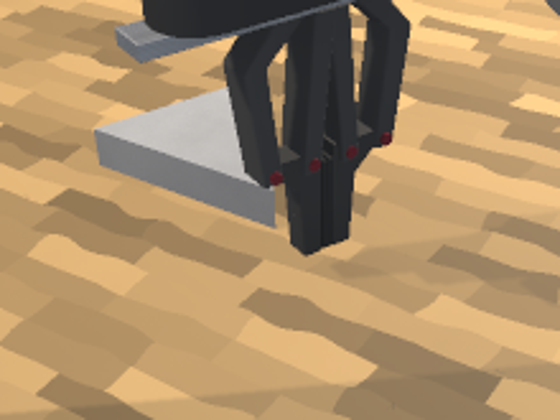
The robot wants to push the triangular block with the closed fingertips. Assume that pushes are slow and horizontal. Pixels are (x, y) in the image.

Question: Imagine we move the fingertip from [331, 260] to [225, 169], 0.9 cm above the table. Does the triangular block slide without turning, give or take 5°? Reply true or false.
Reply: true
